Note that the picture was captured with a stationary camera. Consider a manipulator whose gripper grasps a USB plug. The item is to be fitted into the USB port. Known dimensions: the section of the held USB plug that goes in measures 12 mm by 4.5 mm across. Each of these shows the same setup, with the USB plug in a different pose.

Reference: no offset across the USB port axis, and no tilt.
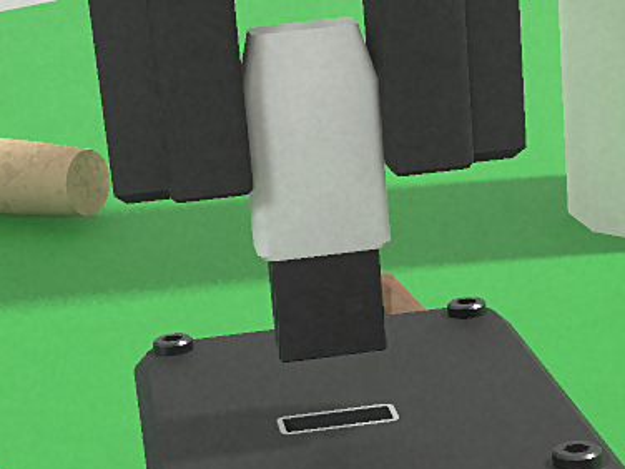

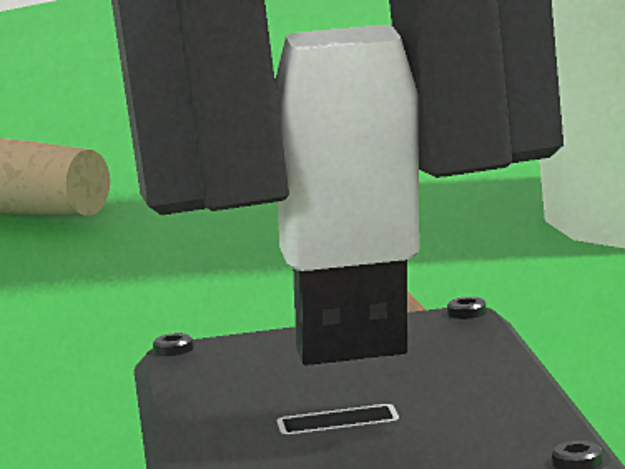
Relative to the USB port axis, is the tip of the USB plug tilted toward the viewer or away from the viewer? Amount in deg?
away, 8 degrees
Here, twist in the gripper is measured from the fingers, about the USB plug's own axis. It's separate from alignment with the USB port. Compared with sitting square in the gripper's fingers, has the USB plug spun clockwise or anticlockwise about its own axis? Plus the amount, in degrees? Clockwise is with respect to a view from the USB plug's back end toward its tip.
0 degrees
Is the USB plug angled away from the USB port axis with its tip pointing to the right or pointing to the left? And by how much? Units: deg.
left, 3 degrees
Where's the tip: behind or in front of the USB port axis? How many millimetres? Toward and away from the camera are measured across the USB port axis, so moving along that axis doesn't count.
behind, 0.2 mm
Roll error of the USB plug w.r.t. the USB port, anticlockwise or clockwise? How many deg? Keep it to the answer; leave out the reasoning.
anticlockwise, 3 degrees
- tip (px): (352, 352)

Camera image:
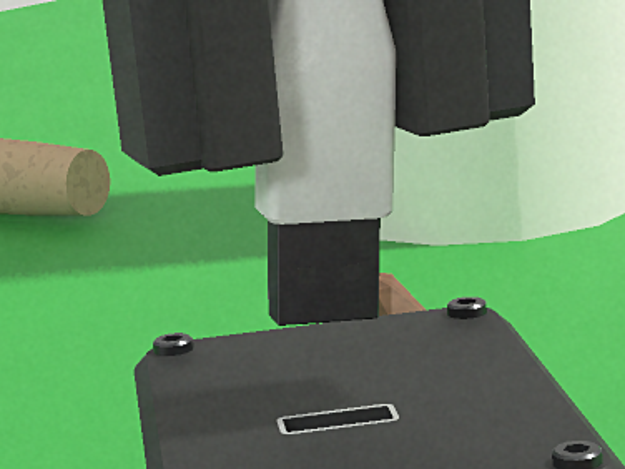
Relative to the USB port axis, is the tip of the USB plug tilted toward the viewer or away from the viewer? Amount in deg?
0 degrees
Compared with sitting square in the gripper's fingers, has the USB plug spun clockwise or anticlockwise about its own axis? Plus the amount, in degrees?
clockwise, 5 degrees
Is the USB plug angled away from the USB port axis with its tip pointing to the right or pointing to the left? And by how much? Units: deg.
left, 5 degrees
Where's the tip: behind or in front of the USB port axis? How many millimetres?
behind, 5.1 mm
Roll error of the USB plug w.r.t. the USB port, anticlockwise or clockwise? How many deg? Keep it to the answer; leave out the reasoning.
anticlockwise, 8 degrees
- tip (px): (323, 317)

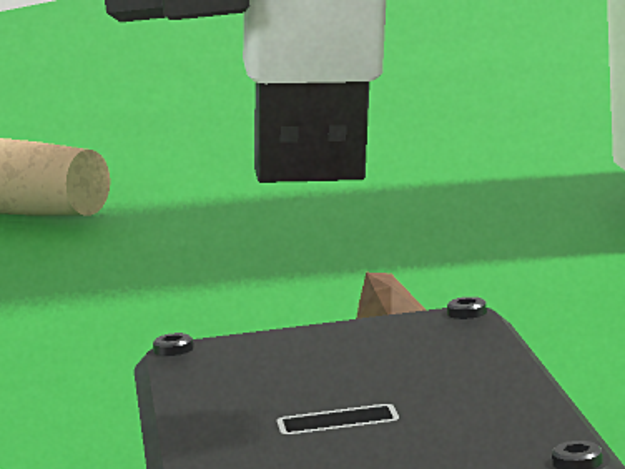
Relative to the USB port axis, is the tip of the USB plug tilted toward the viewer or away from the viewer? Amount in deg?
away, 11 degrees
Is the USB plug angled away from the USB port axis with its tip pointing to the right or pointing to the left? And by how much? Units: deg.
left, 6 degrees
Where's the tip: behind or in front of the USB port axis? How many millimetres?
behind, 5.7 mm
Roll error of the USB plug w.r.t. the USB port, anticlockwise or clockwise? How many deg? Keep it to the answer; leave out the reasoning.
0 degrees
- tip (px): (309, 174)

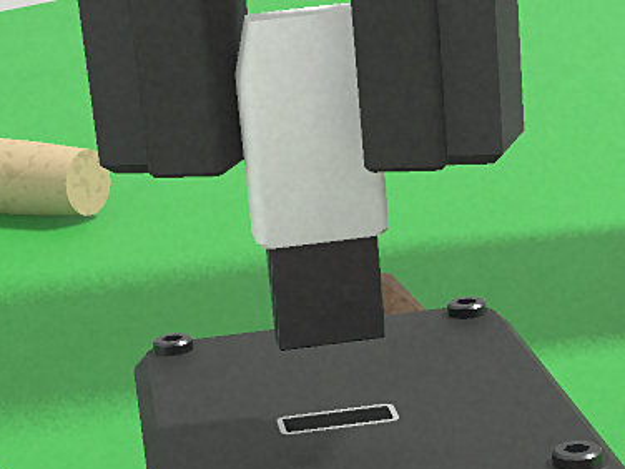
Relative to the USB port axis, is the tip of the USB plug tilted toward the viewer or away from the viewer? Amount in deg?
0 degrees
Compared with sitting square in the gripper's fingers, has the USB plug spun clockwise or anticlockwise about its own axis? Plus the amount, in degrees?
anticlockwise, 24 degrees
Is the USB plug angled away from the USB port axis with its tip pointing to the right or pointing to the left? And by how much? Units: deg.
0 degrees
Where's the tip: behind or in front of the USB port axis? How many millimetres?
behind, 0.1 mm
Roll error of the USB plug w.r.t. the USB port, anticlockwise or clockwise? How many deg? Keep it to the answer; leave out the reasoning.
0 degrees
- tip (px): (330, 339)

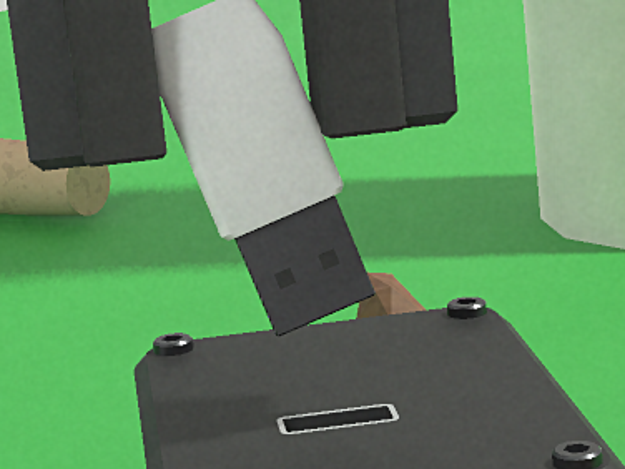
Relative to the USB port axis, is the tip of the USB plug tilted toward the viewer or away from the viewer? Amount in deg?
toward, 10 degrees
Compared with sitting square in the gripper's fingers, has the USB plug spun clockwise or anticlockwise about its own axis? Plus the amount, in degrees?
clockwise, 2 degrees
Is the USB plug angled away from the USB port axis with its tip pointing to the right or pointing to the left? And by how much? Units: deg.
right, 18 degrees
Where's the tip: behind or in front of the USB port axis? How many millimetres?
behind, 1.6 mm
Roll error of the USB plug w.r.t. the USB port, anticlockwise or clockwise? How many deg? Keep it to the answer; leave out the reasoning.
0 degrees
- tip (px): (325, 314)

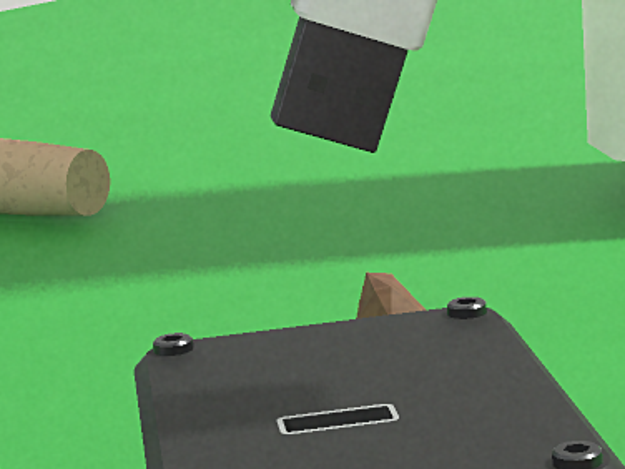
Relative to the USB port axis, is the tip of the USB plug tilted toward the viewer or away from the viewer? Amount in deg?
toward, 2 degrees
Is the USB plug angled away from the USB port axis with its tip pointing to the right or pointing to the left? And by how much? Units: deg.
left, 22 degrees
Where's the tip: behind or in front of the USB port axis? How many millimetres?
behind, 7.8 mm
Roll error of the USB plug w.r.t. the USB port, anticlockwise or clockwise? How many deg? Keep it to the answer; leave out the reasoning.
anticlockwise, 1 degree
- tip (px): (322, 136)

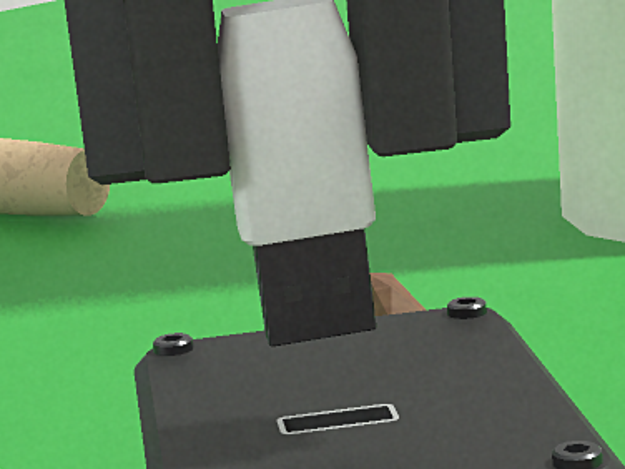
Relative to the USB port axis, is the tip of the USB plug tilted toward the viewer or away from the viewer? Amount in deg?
away, 2 degrees
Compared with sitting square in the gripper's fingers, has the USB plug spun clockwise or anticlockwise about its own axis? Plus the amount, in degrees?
0 degrees
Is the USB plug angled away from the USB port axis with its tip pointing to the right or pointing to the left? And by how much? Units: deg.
right, 2 degrees
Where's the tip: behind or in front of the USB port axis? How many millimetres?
in front, 2.0 mm
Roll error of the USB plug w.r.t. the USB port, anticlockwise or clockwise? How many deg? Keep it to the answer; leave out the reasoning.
0 degrees
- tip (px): (320, 332)
